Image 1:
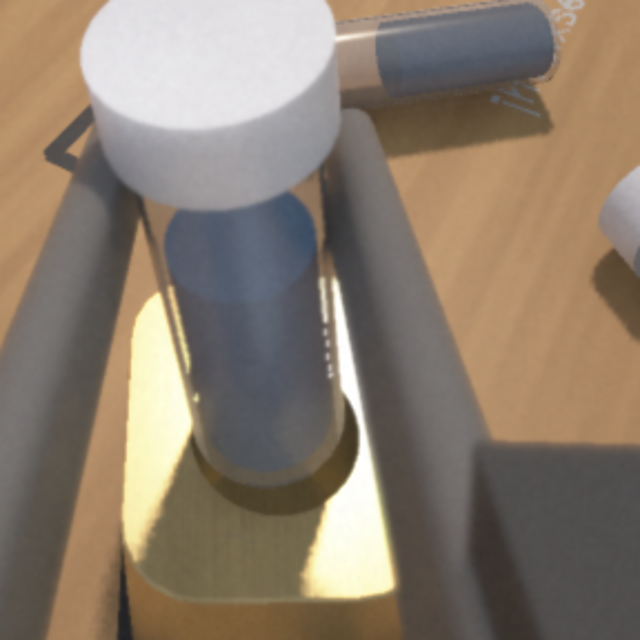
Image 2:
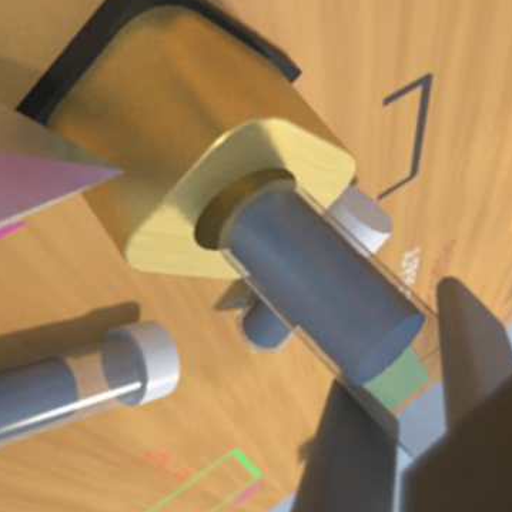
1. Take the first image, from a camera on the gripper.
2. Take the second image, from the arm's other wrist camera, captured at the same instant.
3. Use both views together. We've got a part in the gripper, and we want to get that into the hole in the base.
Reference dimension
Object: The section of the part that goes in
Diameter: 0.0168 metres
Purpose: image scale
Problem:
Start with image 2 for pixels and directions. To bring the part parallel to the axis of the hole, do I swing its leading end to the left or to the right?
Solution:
right

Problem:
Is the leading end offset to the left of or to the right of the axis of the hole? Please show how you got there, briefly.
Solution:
Leading end at [259, 217], hole at [247, 210]
Gap along the axis ≈ 2.4 mm
Pushed straight in, it lands at [251, 206]
Its miss has a component of 5.3 px to the right
Scale that way ≈ 6.25 px/mm
Offset = 5.3 / 6.25 = 0.8 mm
Answer: right

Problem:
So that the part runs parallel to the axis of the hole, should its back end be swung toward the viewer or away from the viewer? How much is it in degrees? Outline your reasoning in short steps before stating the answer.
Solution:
Leading end at [259, 217]
30 mm back along its center line: [386, 346]
If it were straight, that would be at [370, 363]
The difference has a component of 2.0 px toward the viewer
At about 1.49 px/mm, that's 2.0 / 1.49 = 1.3 mm
Its back end leans asin(1.3 / 30) = 2° that way, so its leading end points away from the viewer
Answer: away, 2°
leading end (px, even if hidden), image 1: [268, 417]
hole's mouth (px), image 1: [275, 430]
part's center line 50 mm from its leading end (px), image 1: [215, 87]
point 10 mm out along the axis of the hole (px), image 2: [281, 255]
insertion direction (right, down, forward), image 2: [-0.61, -0.72, 0.32]
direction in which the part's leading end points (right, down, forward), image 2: [-0.69, -0.63, 0.34]
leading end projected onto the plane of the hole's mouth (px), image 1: [267, 429]

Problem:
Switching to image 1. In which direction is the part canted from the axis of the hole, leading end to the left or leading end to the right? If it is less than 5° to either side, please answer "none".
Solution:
right

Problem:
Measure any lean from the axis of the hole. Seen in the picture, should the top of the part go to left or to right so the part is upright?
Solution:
right
